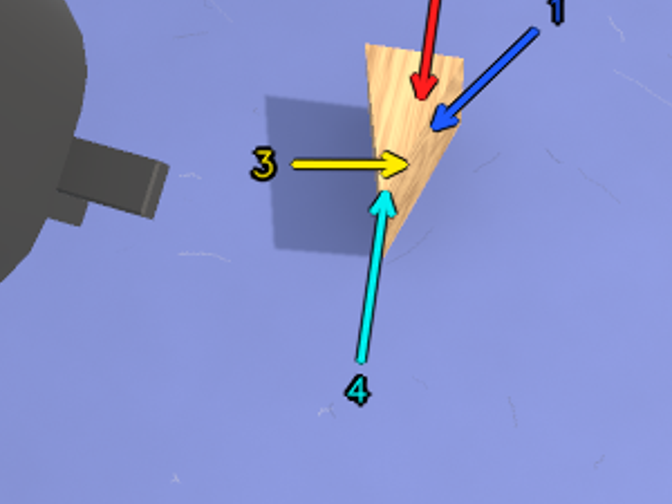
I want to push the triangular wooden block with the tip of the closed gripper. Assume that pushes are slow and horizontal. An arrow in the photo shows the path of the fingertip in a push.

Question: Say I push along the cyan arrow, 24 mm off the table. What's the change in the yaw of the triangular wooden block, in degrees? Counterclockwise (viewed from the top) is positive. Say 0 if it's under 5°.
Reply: 0
